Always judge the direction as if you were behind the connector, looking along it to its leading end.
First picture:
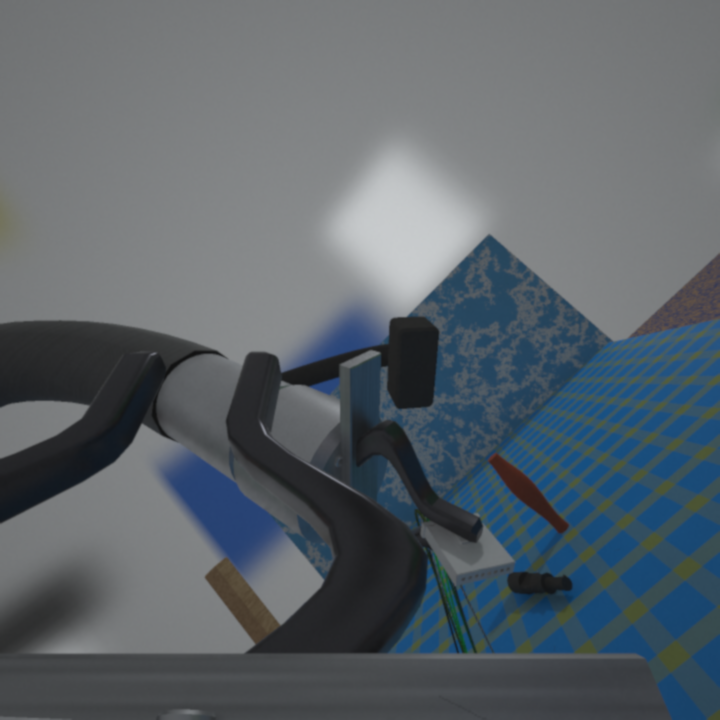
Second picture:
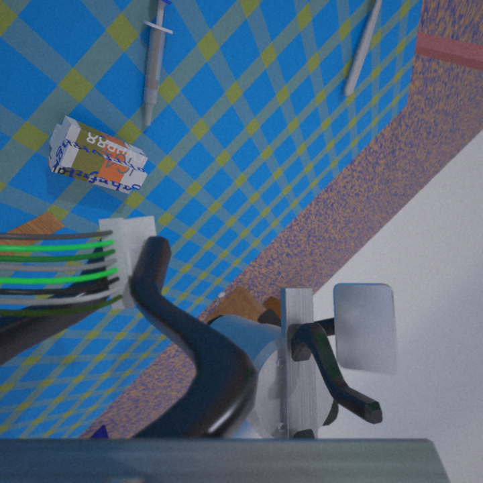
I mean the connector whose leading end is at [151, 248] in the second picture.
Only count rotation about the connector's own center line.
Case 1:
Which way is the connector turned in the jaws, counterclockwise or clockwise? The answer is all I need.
Counterclockwise

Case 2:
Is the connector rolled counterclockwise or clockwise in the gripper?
Counterclockwise
